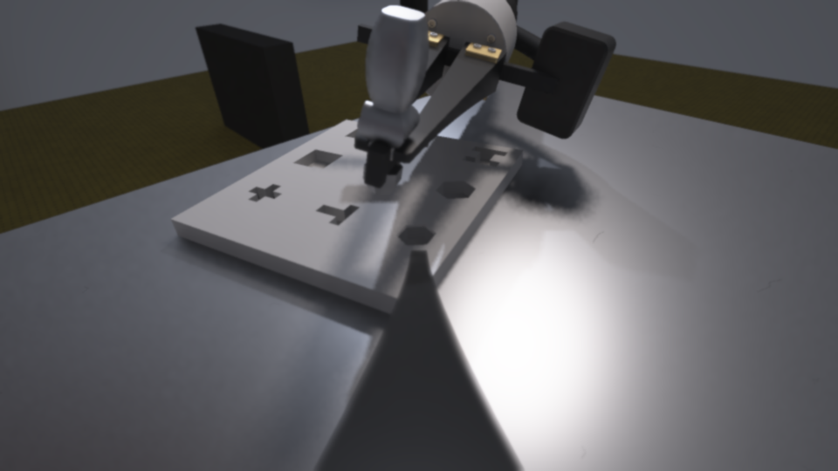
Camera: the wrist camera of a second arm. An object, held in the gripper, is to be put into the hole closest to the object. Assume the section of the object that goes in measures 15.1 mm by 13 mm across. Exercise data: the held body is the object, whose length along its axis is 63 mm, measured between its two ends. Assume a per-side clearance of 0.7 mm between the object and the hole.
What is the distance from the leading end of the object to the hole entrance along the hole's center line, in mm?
28
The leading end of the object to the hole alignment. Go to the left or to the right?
Right
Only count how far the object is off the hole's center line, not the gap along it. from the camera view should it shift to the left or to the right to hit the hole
to the right
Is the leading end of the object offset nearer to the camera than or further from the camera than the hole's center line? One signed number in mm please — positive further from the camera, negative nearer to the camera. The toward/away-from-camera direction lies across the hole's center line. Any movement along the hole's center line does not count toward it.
-7
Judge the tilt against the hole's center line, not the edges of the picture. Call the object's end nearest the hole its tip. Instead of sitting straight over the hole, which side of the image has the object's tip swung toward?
Left
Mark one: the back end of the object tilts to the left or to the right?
right
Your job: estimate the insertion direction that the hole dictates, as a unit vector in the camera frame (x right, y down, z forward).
[0.02, 0.81, 0.58]
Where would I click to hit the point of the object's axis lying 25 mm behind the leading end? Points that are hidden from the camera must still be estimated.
(388, 130)
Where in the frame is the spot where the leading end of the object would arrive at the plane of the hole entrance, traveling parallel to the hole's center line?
(385, 245)
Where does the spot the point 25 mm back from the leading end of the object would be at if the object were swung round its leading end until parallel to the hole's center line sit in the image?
(375, 127)
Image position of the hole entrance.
(416, 234)
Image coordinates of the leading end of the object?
(380, 188)
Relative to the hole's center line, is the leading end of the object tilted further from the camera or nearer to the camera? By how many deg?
6° further
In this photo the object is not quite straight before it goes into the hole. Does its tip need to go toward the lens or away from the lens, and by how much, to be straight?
Toward the lens, 6°
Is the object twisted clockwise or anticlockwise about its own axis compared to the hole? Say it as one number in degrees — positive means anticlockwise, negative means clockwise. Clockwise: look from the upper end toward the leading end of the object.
9
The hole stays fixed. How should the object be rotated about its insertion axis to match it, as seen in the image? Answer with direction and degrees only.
clockwise 9 degrees
